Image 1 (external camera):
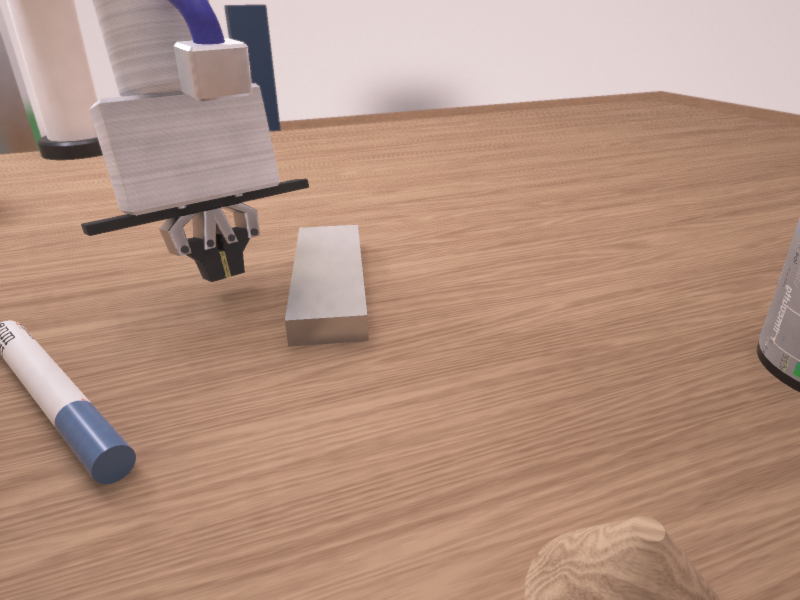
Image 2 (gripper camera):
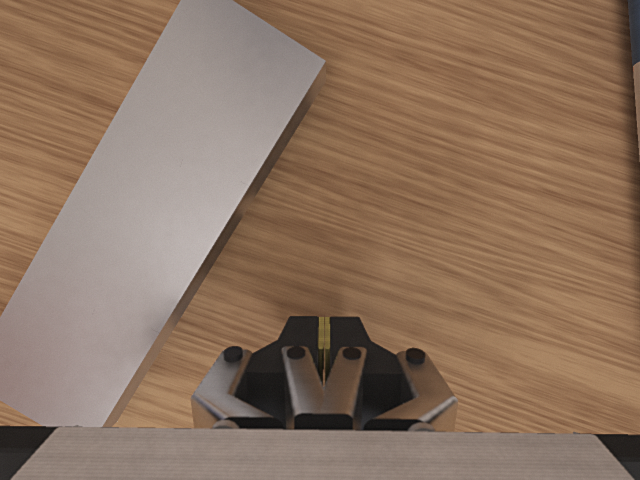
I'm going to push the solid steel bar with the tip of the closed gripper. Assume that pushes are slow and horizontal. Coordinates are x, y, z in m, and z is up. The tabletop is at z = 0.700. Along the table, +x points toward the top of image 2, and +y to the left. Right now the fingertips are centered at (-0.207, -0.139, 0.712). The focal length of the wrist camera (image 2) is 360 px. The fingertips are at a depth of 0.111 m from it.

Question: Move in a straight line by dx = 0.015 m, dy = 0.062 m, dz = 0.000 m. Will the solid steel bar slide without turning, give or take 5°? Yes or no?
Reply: No

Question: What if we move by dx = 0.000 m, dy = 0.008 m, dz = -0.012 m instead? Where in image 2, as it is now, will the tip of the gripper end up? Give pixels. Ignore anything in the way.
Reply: (299, 329)

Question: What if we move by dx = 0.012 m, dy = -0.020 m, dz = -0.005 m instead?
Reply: (386, 300)
